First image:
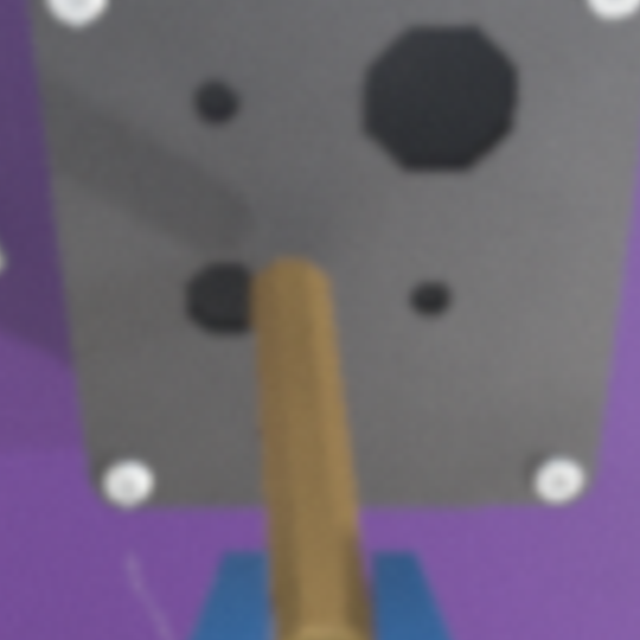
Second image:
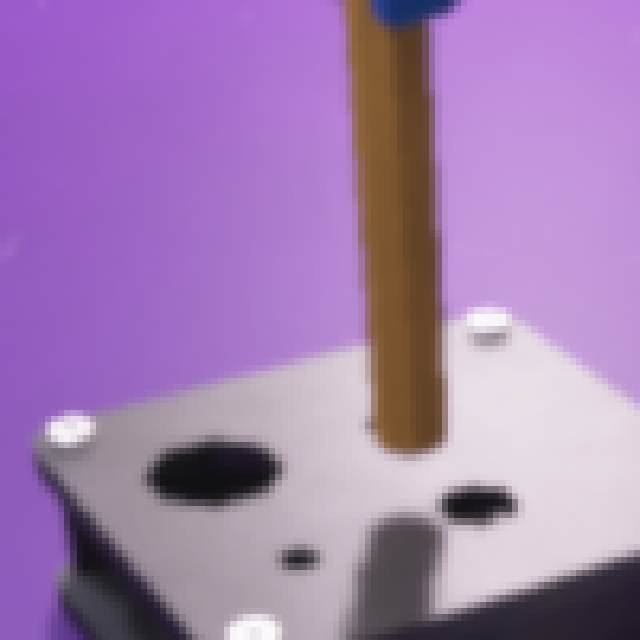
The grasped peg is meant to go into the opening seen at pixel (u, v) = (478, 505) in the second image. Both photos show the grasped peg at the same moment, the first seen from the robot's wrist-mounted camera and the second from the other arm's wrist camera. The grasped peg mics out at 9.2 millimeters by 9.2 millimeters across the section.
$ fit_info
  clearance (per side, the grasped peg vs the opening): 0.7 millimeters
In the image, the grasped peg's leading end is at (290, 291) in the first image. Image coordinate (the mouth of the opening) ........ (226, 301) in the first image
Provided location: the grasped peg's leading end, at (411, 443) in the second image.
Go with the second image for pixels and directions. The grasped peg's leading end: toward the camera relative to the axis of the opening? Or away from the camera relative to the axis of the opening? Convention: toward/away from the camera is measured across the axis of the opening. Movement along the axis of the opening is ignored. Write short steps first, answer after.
The second image: tip at (411, 443), opening at (478, 505)
The first image: tip at (290, 291), opening at (226, 301)
Let g be the gap along the axis, d the offset away from the second image's camera, and s the offset to the right in the second image
s ≈ -8.6 mm
In the second image it looks 8.2 mm out along the axis: 0.87 g + 0.5 d + 0.01 s = 8.2
In the first image it looks 7.8 mm across the axis (right is positive): 0.92 d - 0.38 s = 7.8
Solving: g = 6.7 mm, d = 4.9 mm
So: away
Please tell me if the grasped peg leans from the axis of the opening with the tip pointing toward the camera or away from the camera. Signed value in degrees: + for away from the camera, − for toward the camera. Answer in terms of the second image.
-3
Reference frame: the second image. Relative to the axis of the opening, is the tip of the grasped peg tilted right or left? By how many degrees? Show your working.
Tip at (411, 443)
50 mm back along its center line: (388, 48)
If it were straight, that would be at (398, 54)
The difference has a component of 10.3 px left
At about 8.6 px/mm, that's 10.3 / 8.6 = 1.2 mm
Its tail end leans asin(1.2 / 50) = 1° that way, so its tip points right
So: right, 1 degree
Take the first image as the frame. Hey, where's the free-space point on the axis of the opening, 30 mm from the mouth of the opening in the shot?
(215, 435)
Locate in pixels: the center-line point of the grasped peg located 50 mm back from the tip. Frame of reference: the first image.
(313, 547)
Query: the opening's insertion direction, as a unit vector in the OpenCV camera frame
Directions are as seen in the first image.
[0.00, -0.66, 0.75]
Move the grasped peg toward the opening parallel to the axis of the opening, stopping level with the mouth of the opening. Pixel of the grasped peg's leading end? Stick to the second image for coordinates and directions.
(413, 488)
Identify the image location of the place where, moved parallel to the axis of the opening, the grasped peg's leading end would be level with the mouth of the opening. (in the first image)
(290, 264)
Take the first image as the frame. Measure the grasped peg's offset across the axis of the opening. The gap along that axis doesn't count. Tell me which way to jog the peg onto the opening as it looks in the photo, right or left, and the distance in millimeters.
Left, 8.0 millimeters
